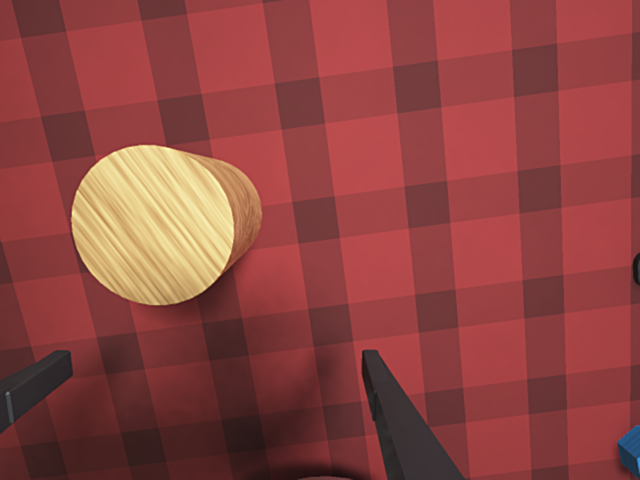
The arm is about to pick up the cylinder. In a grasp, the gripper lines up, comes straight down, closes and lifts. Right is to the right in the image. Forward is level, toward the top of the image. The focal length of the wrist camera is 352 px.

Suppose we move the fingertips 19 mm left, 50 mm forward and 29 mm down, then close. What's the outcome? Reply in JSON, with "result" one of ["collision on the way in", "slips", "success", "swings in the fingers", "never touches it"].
{"result": "success"}
